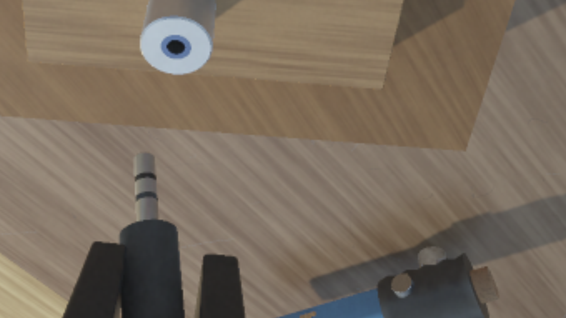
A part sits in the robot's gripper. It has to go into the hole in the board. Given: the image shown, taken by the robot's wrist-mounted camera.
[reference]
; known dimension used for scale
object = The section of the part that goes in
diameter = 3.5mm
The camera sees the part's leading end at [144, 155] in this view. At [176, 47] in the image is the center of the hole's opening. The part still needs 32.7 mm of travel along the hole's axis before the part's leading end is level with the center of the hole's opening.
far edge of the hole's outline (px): [174, 54]
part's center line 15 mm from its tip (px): [148, 239]
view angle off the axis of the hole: 37.6°
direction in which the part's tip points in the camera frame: [-0.14, -0.70, 0.70]
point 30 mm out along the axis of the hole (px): [159, 153]
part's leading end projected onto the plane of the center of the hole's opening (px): [165, 39]

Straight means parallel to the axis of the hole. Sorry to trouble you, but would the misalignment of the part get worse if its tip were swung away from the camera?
No

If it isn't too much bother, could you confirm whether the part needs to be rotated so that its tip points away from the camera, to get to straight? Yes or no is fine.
Yes

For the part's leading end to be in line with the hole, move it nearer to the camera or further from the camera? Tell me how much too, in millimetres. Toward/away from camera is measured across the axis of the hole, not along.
2 mm further
